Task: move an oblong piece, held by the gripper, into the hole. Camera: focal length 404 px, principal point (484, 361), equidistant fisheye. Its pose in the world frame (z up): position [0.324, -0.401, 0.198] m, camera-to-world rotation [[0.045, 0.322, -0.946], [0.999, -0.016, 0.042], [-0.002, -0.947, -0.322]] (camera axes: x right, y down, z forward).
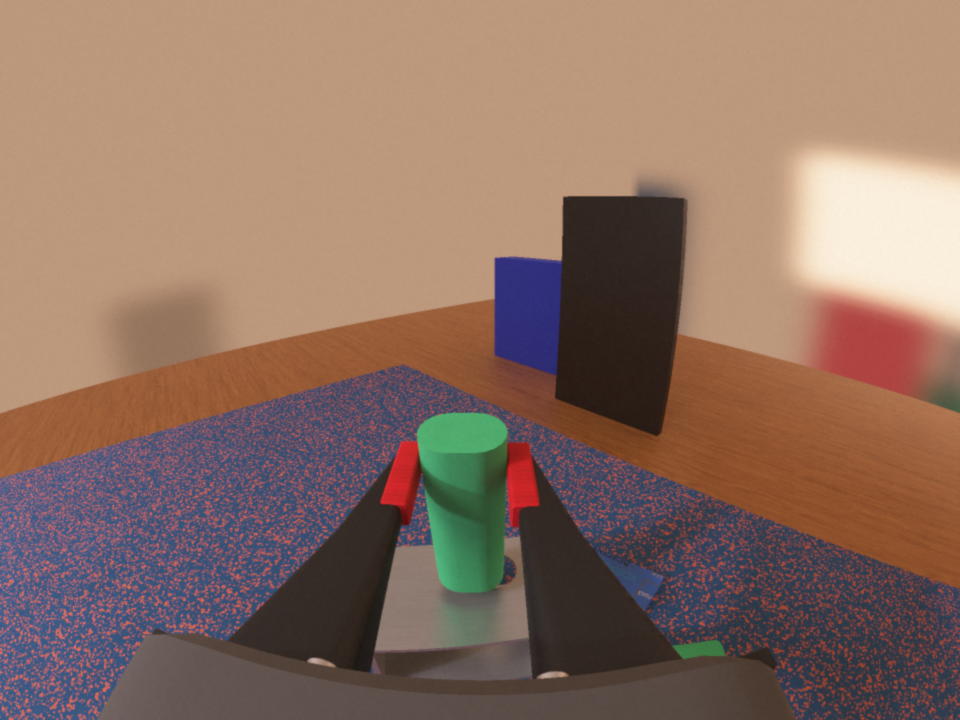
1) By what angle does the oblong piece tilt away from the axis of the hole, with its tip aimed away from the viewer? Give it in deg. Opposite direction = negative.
7.5

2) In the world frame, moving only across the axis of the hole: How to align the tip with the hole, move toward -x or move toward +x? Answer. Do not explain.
-x

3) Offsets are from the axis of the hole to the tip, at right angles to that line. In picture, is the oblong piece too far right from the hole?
No

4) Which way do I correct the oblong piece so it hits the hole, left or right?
right

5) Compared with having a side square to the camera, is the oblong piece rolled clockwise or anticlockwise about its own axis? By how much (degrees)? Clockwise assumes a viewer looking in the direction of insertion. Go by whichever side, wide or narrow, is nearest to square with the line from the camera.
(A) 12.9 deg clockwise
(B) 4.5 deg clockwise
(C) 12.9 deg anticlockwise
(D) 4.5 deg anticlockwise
B

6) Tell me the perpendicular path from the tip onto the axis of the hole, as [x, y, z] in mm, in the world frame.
[-8.3, 6.5, 0.0]

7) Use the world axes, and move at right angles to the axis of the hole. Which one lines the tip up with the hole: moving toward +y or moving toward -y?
+y

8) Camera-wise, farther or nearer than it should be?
Nearer

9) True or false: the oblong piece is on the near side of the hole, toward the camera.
True

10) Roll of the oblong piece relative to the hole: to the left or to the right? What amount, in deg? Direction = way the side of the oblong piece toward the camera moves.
Left, 8.5 deg

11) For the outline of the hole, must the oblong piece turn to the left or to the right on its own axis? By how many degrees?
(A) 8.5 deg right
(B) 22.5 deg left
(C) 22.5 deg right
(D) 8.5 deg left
A

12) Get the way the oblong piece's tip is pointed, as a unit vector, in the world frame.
[-0.13, 0.02, -0.99]

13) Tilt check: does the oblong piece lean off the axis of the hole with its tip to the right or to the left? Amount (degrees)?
Right, 0.9 deg
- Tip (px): (470, 572)
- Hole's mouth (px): (484, 570)
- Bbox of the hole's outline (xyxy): [451, 552, 516, 589]
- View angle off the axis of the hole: 41.6 deg
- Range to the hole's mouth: 20.8 cm
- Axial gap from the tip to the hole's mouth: 8 mm
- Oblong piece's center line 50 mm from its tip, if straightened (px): (468, 489)
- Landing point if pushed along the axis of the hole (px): (471, 583)
